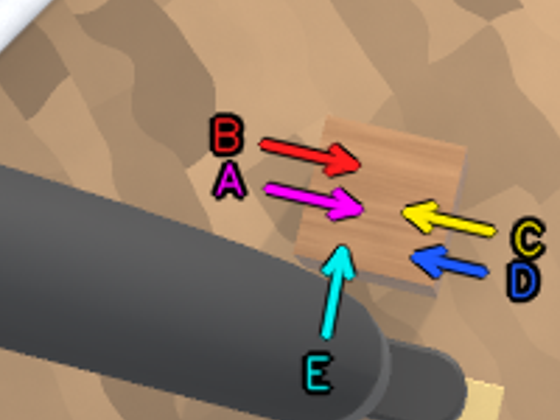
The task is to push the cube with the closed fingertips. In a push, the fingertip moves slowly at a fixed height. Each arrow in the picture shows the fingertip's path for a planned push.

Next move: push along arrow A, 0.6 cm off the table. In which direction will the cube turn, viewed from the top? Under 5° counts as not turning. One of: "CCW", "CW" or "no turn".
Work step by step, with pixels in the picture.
The push goes from [268, 188] to [356, 209].
In the picture, it goes mostly right.
The center of mass is at [383, 209]. Projected to the push's height, it's at [386, 215].
The push's line passes through the center of mass.
Pushing right, through the center of mass, slides it with almost no turn.
Answer: no turn
